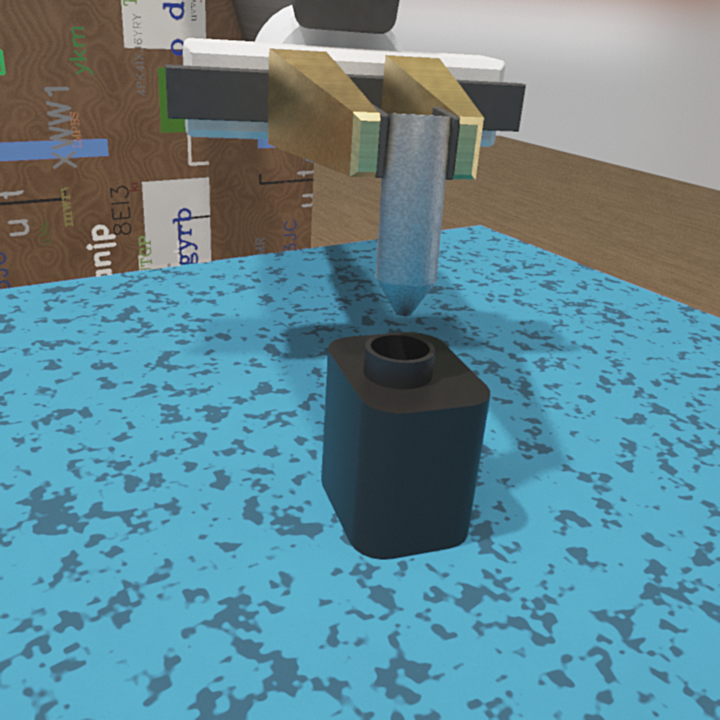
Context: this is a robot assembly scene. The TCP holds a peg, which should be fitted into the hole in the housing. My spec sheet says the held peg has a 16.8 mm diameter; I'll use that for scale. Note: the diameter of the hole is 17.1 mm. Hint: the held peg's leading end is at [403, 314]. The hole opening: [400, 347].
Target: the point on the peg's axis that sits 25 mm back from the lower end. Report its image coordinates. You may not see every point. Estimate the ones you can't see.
[410, 224]
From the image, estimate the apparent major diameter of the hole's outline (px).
60
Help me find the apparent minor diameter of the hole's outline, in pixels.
25
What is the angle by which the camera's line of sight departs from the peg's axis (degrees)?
75
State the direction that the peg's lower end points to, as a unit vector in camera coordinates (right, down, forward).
[-0.05, 0.95, 0.32]
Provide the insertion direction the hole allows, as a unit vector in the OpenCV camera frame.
[-0.07, 0.90, 0.44]
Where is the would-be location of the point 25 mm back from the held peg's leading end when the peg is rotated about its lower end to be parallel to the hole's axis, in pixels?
[412, 226]
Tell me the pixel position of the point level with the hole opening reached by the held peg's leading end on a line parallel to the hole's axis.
[400, 347]
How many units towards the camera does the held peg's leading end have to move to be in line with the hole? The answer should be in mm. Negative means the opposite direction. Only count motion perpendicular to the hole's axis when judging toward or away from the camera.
0.0
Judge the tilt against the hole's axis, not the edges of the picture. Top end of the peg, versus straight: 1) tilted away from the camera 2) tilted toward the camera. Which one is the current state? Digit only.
1
